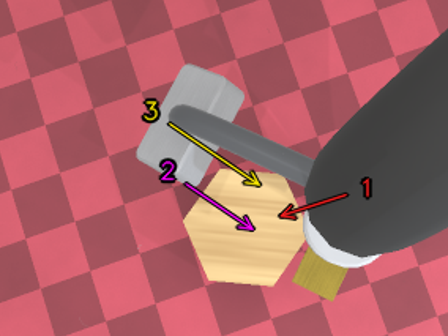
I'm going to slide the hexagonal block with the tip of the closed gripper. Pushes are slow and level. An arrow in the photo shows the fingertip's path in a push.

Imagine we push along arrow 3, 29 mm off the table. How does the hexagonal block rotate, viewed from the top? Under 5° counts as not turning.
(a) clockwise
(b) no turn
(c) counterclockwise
a

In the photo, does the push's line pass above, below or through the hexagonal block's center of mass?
Above it

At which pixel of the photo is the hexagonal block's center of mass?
[248, 227]

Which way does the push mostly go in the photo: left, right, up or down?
right
